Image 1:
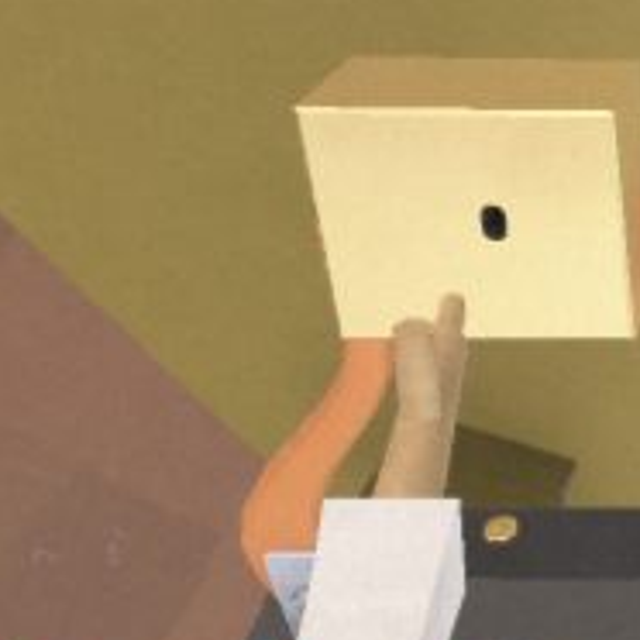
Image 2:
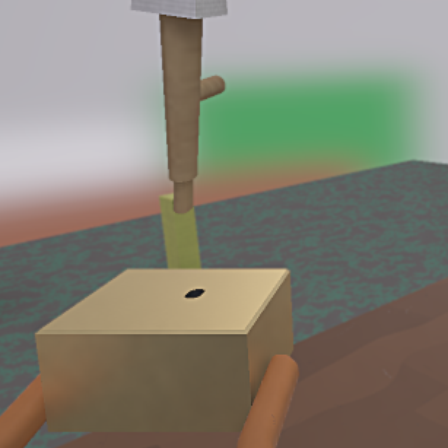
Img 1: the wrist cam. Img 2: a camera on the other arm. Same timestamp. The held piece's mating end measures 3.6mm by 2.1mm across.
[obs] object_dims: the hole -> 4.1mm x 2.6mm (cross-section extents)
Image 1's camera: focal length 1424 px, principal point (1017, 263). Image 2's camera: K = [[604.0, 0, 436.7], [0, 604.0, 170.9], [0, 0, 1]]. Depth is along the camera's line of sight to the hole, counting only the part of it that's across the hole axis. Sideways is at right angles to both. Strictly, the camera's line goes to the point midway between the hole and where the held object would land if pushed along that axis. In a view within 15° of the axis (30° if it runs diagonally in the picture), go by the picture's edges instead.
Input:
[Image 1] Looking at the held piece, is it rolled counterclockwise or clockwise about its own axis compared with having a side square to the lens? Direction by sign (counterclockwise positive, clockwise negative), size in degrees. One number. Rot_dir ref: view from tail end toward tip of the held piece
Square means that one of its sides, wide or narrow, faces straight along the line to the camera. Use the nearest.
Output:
13

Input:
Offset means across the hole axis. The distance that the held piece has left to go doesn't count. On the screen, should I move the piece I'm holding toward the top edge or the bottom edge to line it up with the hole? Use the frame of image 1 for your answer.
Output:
top

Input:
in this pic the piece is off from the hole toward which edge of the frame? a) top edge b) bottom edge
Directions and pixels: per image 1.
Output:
b

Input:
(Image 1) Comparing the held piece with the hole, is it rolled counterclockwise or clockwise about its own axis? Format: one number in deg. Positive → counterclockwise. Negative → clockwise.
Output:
-6

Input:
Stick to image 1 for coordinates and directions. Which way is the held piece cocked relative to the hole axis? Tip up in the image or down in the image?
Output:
Up

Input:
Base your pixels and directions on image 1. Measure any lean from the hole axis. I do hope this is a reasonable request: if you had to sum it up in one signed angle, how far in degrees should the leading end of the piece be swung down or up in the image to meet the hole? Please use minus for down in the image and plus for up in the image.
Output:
-8°

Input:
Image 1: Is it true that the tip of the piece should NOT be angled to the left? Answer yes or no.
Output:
yes

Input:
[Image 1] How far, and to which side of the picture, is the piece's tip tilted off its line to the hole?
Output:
7° to the left

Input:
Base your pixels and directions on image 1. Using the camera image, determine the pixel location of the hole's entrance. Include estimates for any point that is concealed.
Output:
(493, 222)

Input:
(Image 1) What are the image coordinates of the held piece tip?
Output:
(453, 307)

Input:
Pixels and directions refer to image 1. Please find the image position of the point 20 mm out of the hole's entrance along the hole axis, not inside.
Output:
(433, 317)

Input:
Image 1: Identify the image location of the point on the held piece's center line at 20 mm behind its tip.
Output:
(419, 452)

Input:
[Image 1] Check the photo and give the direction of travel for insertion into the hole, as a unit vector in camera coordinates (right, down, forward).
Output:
[-0.06, -0.45, 0.89]

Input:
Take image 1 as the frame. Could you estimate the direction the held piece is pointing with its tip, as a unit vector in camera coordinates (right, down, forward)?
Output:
[-0.18, -0.56, 0.81]

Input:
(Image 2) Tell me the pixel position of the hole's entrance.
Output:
(194, 293)

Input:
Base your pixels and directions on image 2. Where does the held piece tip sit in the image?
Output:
(183, 209)

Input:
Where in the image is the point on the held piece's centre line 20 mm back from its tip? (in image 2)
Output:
(182, 85)

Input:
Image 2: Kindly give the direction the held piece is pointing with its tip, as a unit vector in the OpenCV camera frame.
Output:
[-0.13, 0.94, 0.32]

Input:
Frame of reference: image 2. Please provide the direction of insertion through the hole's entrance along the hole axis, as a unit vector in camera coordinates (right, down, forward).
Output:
[0.00, 0.98, 0.19]

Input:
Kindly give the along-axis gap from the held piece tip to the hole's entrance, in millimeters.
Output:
14.8

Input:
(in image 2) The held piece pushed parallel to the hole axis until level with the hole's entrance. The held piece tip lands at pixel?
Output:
(190, 297)

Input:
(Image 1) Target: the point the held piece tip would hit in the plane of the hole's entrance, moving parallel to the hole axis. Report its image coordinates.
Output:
(496, 238)

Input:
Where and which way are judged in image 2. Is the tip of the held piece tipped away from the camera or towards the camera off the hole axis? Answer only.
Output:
Away

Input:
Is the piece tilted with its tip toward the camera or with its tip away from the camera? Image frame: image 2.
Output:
It's tilted 10° with its tip away from the camera.
